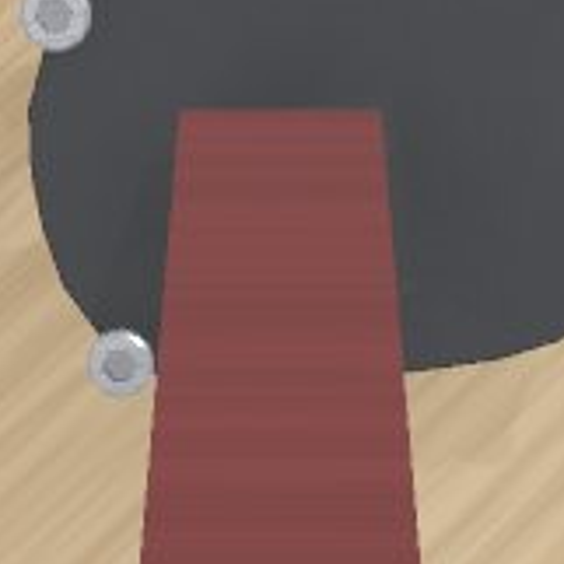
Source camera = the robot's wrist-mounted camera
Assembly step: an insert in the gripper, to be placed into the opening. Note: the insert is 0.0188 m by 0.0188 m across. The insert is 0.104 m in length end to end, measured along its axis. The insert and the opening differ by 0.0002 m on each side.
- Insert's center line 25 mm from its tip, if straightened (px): [269, 253]
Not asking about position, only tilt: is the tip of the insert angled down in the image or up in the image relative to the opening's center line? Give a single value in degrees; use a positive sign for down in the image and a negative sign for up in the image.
-15
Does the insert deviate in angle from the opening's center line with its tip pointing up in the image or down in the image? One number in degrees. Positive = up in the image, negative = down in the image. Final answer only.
15
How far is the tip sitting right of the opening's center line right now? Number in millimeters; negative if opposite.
-2
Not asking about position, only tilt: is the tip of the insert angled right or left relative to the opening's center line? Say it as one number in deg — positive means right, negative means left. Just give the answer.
-2
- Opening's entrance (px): [307, 208]
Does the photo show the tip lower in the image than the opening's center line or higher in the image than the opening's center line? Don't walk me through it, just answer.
Higher
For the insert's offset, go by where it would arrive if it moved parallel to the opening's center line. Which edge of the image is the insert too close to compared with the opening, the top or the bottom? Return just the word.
top
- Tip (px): [280, 203]
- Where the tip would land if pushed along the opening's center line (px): [282, 195]
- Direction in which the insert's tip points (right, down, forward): [0.00, -0.63, 0.78]
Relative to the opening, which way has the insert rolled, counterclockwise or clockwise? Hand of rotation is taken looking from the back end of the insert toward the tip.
Clockwise
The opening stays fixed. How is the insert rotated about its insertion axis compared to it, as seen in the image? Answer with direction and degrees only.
clockwise 9 degrees
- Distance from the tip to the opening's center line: 3 mm
